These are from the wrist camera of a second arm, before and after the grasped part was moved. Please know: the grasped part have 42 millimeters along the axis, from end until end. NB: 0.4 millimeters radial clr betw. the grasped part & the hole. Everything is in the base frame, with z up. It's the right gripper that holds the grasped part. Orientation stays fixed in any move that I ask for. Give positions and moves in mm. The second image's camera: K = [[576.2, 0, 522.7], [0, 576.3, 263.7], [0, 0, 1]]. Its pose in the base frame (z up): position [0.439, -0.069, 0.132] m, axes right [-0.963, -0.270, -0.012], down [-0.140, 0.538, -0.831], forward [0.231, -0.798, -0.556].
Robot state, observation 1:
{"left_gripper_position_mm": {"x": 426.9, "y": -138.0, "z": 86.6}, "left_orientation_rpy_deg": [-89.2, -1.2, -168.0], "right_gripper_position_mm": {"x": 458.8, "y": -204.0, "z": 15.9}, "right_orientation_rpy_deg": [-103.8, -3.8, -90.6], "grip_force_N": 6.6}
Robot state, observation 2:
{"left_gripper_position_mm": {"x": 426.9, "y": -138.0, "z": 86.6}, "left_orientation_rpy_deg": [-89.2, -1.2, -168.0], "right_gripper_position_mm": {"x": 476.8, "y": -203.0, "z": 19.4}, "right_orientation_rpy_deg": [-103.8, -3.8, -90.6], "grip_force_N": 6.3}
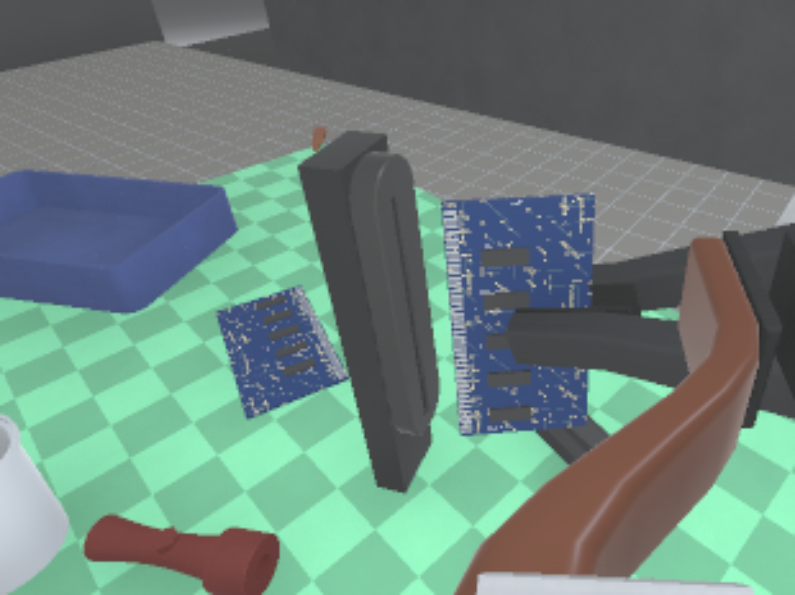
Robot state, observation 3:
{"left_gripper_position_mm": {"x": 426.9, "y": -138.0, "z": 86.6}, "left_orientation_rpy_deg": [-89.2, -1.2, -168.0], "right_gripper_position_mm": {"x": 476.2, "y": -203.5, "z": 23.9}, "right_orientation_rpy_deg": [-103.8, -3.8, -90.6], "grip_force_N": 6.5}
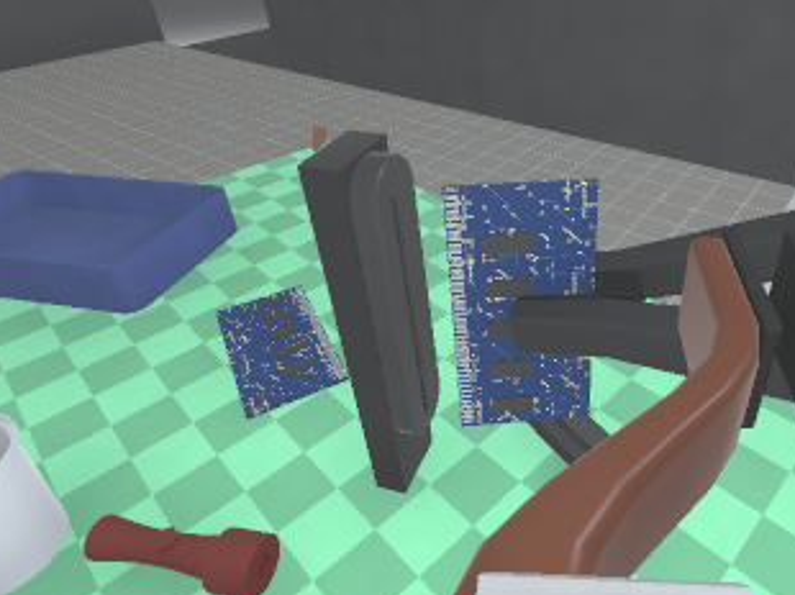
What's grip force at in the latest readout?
6.5 N
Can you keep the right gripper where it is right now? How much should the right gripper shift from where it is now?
{"x": 0.0, "y": 0.0, "z": 0.0}
